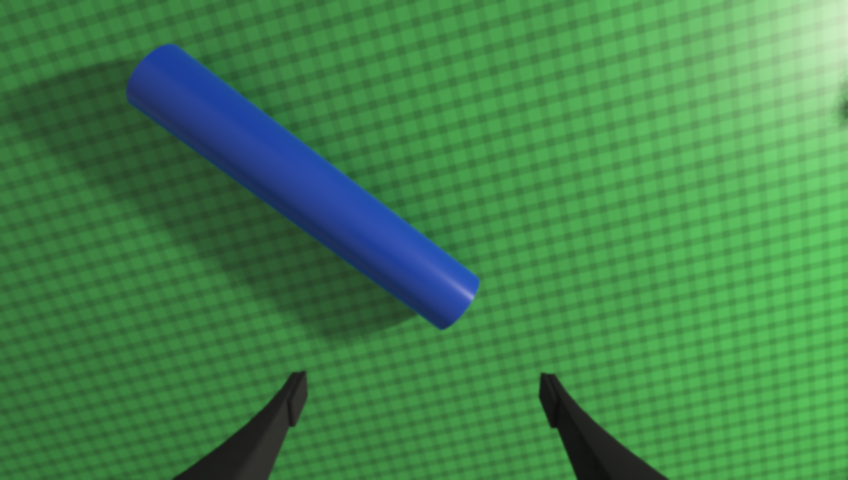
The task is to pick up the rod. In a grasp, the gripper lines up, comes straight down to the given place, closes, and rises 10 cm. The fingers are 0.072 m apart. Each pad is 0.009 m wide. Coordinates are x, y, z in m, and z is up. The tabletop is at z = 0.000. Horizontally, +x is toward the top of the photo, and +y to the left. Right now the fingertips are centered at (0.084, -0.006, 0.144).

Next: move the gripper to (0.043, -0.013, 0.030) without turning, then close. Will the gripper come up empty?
Yes

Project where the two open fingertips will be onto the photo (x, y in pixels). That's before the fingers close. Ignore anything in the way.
(373, 331) and (498, 331)

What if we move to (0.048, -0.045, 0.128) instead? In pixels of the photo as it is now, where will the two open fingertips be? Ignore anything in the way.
(431, 444) and (628, 445)

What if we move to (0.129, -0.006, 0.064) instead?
(344, 194) and (503, 195)

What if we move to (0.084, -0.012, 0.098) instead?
(351, 319) and (527, 320)

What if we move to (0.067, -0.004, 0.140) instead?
(307, 420) and (526, 422)
